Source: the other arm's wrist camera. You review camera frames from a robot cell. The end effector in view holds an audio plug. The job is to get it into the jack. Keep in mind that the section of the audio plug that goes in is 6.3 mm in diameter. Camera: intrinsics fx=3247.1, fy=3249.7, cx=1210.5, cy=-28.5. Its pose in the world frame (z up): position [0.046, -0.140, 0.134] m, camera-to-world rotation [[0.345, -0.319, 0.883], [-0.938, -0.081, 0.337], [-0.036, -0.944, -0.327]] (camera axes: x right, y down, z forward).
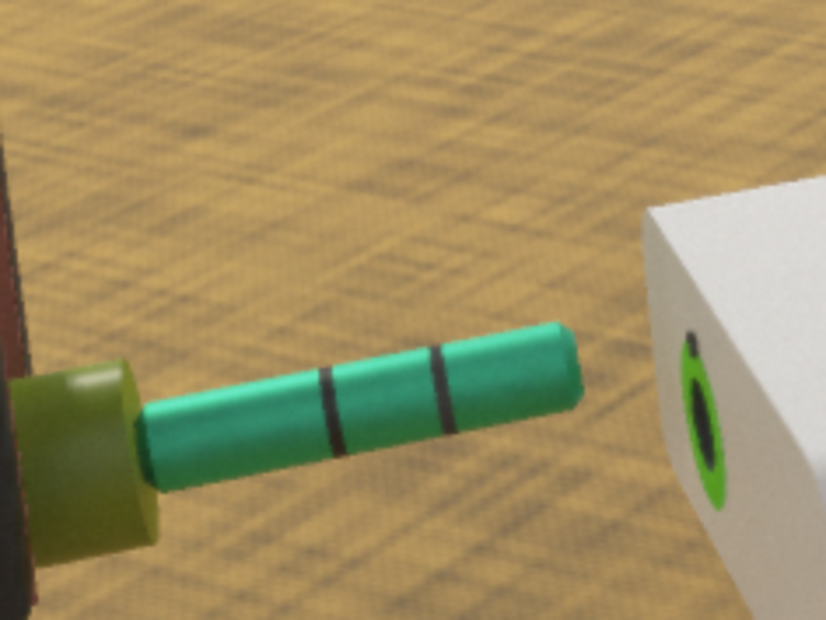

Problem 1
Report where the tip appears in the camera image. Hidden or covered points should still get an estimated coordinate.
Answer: (579, 362)
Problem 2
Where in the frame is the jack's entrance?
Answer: (703, 424)
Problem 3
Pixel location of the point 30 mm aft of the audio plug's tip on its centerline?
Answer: (140, 451)
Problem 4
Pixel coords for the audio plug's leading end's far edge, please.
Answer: (578, 363)
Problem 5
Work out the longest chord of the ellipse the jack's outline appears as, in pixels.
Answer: 97 px
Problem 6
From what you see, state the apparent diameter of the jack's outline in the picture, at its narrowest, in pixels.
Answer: 18 px
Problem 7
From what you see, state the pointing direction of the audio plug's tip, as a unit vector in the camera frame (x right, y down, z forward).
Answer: [0.96, -0.17, 0.23]
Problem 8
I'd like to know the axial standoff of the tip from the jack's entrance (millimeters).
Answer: 6.9 mm
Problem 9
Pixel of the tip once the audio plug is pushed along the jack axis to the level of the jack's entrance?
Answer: (675, 343)
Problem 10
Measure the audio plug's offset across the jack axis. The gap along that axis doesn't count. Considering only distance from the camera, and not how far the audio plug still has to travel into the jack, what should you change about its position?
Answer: Move it closer to the camera
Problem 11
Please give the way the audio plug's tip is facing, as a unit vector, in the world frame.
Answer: [0.59, -0.81, 0.06]
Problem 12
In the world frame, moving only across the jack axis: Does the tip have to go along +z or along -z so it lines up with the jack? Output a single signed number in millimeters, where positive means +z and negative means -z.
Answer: -3.2
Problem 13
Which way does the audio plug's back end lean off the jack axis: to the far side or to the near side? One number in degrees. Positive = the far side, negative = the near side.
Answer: 7
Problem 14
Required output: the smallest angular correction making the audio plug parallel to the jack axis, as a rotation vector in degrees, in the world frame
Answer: [2, 2, 7]
